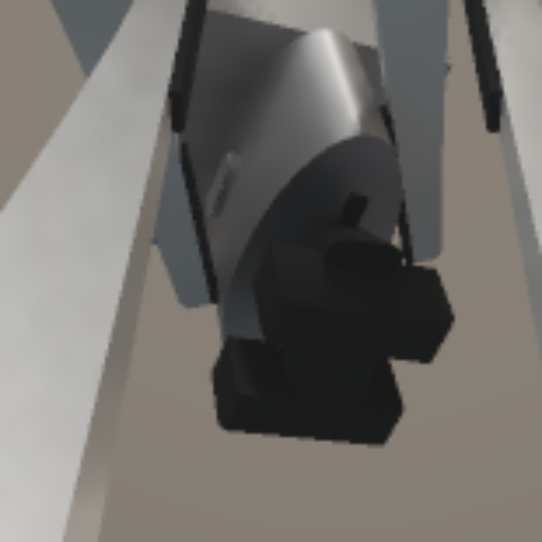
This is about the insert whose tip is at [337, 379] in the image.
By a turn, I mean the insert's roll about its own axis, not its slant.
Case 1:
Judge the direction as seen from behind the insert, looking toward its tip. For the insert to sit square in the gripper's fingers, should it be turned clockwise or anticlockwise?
Clockwise
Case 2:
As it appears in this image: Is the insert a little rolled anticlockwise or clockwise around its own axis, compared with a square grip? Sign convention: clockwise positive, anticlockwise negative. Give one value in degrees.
28
